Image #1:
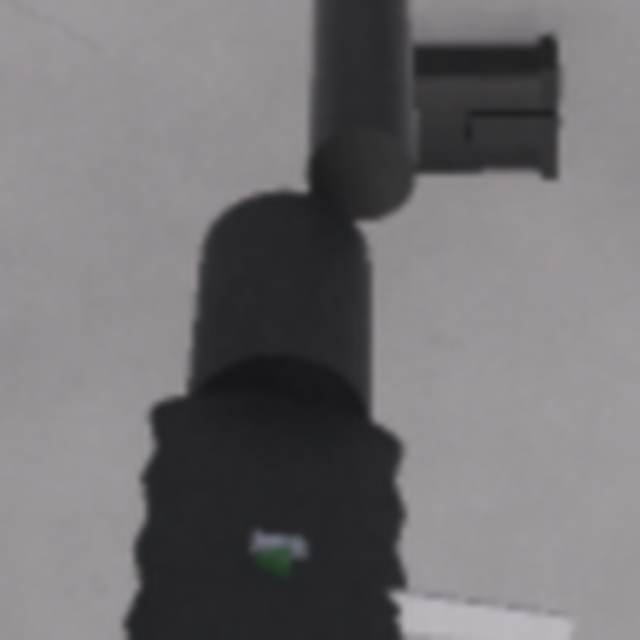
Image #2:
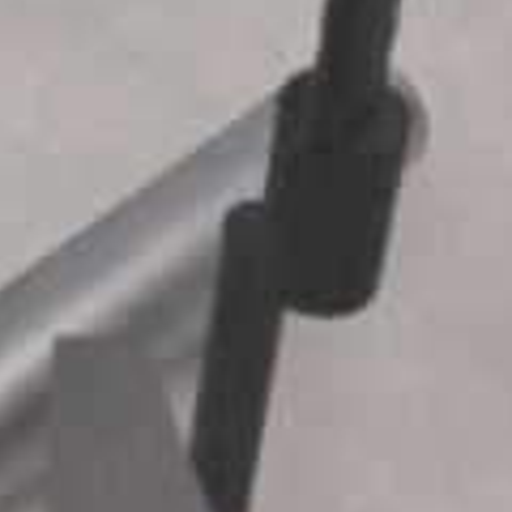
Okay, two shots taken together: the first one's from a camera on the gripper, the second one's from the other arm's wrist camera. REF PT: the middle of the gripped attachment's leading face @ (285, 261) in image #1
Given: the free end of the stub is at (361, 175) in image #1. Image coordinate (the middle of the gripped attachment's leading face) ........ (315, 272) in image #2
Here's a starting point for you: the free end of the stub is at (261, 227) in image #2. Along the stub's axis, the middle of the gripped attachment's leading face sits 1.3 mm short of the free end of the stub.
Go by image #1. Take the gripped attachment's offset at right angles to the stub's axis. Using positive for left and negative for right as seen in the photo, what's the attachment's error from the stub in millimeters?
+5 mm
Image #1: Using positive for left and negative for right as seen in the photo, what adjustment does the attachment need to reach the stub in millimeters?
-5 mm
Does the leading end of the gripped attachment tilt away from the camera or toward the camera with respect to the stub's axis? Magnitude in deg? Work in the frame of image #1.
0°
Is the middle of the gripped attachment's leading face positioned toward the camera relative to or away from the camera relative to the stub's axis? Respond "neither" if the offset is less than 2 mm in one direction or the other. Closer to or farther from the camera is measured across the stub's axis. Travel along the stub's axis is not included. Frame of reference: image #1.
away
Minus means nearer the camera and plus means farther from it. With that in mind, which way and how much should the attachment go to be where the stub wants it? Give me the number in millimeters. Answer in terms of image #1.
-6 mm
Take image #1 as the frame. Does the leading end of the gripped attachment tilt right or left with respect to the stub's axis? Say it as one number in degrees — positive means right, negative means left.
0
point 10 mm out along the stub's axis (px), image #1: (361, 254)
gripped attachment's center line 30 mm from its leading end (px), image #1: (272, 530)
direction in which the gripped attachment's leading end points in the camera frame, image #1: [-0.02, -0.46, 0.89]
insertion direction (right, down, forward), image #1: [-0.02, -0.46, 0.89]
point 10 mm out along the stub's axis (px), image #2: (274, 150)
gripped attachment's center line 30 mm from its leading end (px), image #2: (361, 19)
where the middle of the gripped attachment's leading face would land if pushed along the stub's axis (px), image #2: (313, 282)
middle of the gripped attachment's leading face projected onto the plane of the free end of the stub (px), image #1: (285, 250)
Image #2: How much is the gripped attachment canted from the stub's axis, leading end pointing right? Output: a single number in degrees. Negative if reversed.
0
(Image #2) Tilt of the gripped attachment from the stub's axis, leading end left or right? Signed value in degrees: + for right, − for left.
0
